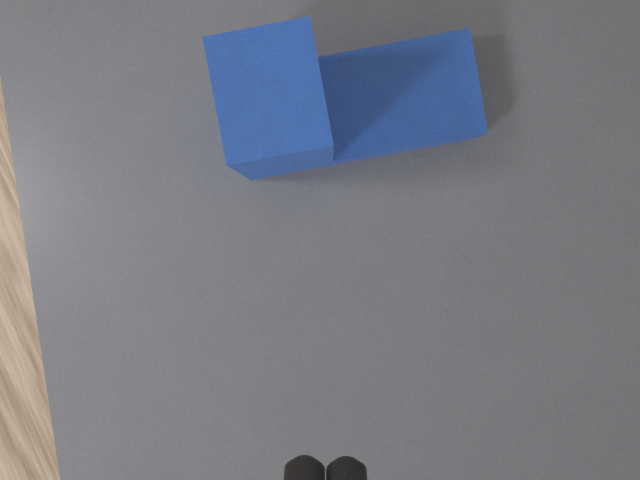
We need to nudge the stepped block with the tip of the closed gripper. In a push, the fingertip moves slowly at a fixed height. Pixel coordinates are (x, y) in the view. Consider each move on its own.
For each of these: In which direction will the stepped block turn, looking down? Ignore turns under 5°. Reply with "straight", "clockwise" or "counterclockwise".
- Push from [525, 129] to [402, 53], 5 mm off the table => counterclockwise
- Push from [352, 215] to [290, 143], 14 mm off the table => clockwise
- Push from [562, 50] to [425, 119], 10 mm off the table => clockwise
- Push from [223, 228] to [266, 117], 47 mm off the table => clockwise
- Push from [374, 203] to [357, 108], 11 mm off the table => counterclockwise
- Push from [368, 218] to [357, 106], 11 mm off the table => counterclockwise
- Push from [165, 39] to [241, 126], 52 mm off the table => counterclockwise
